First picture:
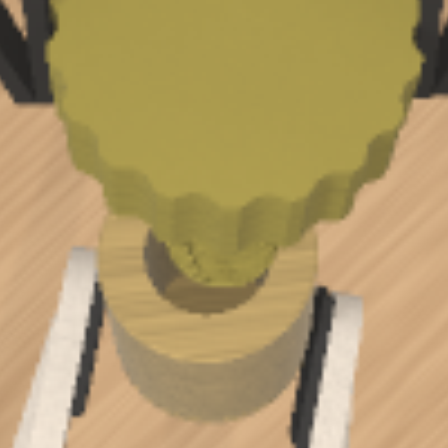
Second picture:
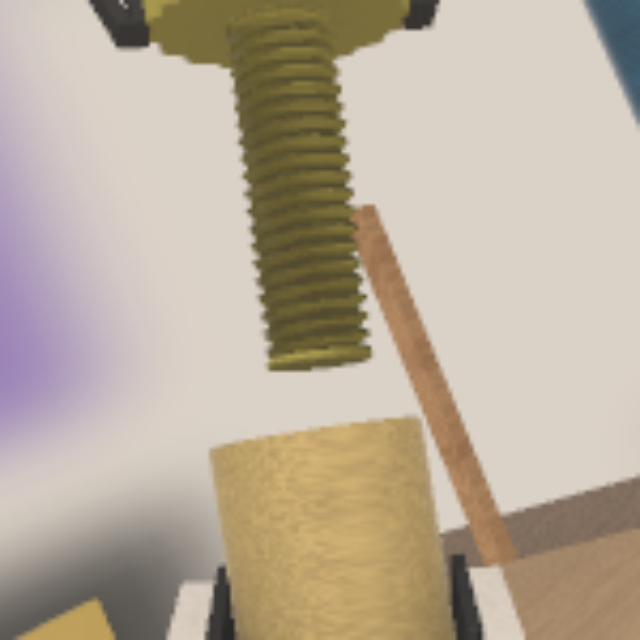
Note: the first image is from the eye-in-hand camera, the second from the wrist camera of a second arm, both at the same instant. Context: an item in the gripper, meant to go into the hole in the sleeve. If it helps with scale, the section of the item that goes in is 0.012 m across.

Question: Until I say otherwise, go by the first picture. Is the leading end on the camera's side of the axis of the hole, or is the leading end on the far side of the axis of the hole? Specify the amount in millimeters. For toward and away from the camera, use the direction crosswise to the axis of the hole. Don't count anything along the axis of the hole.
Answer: 0.4 mm to the camera's side

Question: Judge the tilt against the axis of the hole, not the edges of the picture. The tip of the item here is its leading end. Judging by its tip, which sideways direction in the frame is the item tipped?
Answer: Left

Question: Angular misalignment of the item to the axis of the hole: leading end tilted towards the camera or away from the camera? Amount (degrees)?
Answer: 0°

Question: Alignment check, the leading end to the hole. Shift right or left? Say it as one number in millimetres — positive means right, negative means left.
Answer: -1.6

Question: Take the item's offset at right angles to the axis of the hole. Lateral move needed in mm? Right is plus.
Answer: -1.6 mm
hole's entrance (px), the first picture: (208, 251)
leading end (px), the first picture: (222, 232)
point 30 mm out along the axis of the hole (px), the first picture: (201, 150)
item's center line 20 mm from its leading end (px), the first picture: (227, 161)
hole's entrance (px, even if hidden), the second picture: (315, 432)
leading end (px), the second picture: (320, 364)
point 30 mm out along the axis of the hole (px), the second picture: (273, 158)
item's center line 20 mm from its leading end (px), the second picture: (298, 181)
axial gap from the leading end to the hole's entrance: 7.2 mm
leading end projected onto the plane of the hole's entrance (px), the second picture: (330, 430)
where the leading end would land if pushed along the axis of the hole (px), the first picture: (223, 254)
